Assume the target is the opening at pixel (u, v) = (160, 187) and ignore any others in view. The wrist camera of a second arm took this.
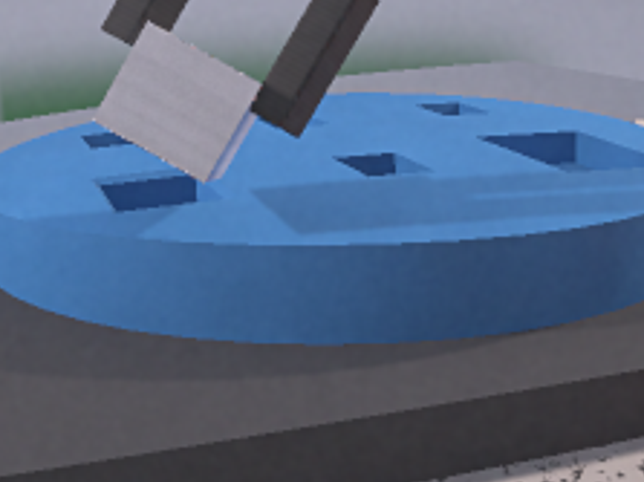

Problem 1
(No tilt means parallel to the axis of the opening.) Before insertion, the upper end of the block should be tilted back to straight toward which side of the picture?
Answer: Left

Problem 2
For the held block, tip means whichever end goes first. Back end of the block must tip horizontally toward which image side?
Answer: Left

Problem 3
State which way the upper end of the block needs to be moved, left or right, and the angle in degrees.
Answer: Left, 33.5 degrees

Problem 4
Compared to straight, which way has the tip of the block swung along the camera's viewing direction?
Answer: Toward the camera

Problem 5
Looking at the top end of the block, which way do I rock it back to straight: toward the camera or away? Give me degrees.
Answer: Toward the camera, 5.5°

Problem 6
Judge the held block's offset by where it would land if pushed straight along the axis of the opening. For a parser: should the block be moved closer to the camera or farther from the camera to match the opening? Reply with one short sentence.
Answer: It should be moved farther from the camera.

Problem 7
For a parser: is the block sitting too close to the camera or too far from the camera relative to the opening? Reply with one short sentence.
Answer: It is too close to the camera.

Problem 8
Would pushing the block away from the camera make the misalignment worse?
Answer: No
